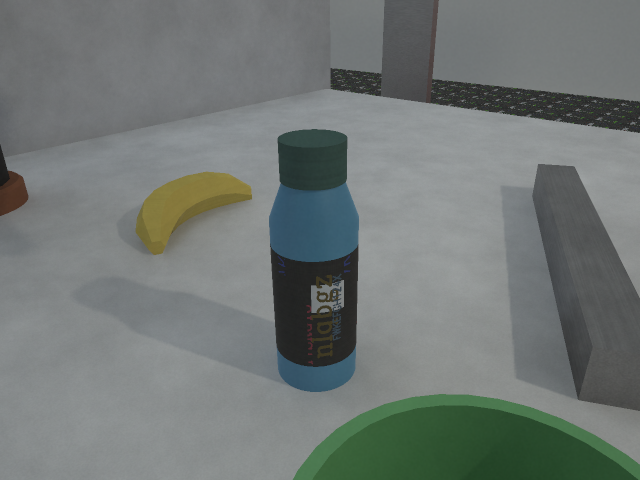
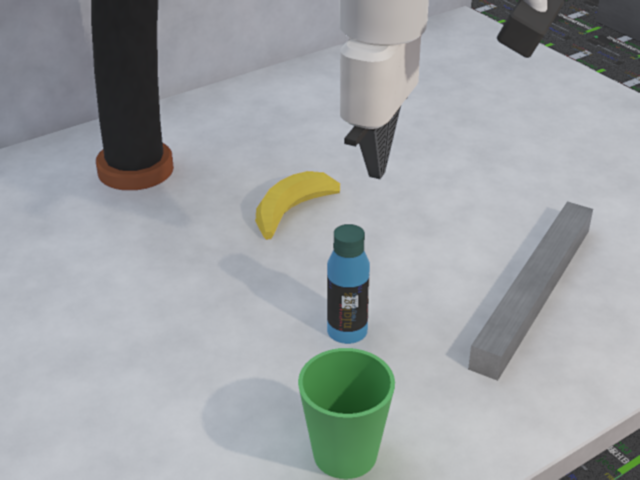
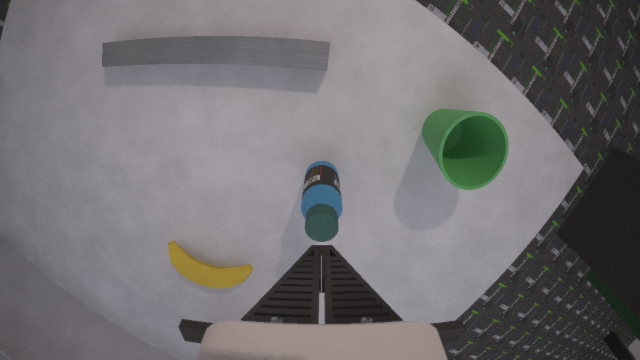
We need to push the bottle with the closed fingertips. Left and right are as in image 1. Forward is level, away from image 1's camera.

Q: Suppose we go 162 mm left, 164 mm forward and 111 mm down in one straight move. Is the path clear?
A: Yes.
